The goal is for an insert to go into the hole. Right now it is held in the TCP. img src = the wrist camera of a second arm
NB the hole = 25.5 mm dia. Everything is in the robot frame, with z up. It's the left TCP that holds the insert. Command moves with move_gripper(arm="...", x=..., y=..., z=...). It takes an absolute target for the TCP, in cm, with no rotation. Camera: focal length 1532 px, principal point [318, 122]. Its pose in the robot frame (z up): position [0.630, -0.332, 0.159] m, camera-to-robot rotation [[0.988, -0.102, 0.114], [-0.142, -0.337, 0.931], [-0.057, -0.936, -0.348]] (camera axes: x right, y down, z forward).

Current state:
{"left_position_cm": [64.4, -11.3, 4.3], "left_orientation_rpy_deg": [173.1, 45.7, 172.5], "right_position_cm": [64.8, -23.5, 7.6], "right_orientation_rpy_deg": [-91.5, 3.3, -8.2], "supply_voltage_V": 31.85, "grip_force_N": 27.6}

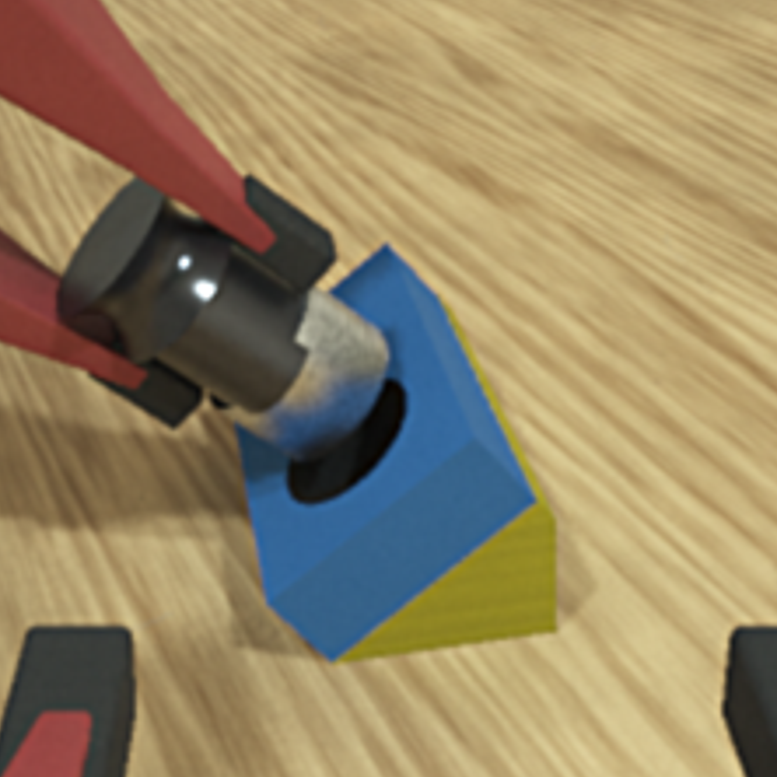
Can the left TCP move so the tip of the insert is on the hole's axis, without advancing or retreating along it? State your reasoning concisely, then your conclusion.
Now at [64.4, -11.3, 4.3]
Move by [-0.2, -0.5, -0.2]
x: 64.4 - 0.2 = 64.2
y: -11.3 - 0.5 = -11.8
z: 4.3 - 0.2 = 4.1
Final answer: move_gripper(arm="left", x=64.2, y=-11.8, z=4.1)

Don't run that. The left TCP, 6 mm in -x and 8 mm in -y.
move_gripper(arm="left", x=63.8, y=-12.1, z=4.3)
